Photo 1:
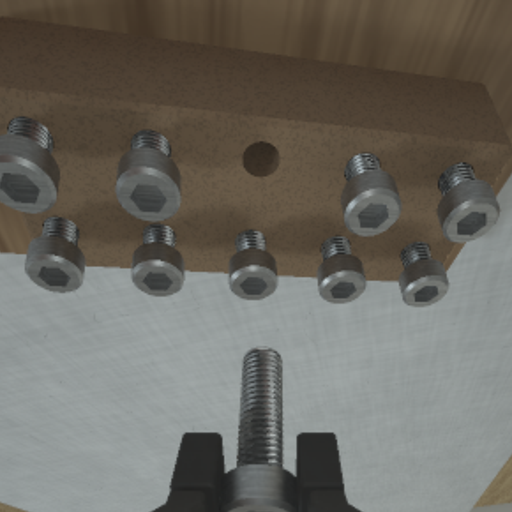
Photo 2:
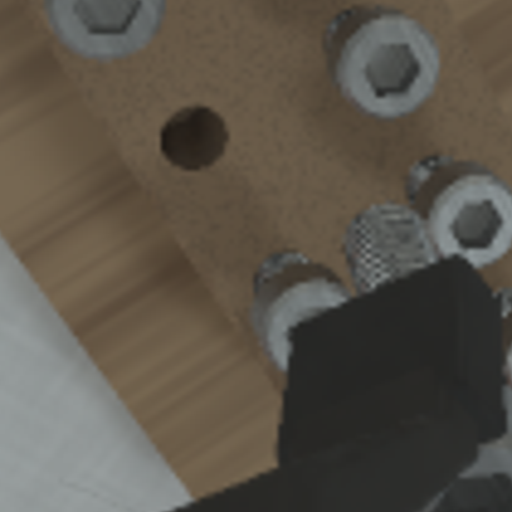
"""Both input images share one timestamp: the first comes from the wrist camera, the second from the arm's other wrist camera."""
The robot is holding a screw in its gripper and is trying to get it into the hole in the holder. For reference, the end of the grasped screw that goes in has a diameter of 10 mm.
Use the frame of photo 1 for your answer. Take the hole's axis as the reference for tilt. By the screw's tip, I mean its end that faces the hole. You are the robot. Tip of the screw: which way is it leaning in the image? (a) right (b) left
a
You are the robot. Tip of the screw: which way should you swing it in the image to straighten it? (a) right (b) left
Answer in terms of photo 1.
b
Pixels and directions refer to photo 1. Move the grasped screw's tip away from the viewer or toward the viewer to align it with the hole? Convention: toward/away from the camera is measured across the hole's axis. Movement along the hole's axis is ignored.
Toward
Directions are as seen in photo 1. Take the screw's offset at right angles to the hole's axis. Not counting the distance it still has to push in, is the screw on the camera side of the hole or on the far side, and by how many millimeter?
On the far side, 12.7 mm.
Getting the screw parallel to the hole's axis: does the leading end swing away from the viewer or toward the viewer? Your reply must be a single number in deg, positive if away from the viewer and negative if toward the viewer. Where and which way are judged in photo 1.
-11
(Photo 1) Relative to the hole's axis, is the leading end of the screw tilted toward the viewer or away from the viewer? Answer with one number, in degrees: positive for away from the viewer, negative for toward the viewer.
11
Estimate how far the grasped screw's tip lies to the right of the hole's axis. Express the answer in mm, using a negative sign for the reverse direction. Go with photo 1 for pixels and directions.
-4.3
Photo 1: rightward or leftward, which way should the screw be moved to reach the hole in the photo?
rightward
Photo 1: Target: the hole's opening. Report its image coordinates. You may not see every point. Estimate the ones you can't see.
[261, 160]
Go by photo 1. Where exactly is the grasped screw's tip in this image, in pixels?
[262, 359]
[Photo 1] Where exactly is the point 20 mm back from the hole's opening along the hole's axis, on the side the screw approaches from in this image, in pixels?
[266, 211]
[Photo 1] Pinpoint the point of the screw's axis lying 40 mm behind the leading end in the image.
[258, 506]
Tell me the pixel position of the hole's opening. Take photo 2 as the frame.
[194, 138]
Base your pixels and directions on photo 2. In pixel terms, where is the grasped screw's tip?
[383, 237]
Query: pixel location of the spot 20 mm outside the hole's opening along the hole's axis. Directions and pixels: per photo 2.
[218, 181]
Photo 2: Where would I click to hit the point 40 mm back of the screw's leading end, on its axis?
[469, 485]
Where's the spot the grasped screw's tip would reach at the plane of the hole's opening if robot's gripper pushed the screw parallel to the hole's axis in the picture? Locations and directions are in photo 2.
[274, 102]
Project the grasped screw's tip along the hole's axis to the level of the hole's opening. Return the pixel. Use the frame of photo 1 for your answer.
[249, 200]
